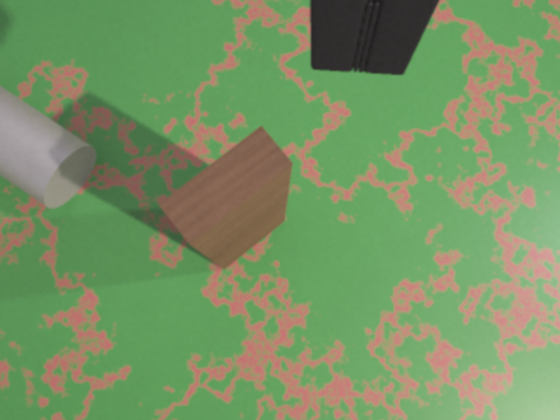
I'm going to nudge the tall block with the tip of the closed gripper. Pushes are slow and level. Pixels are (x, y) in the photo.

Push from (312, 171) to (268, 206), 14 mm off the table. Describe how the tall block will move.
It slides along with almost no turn.
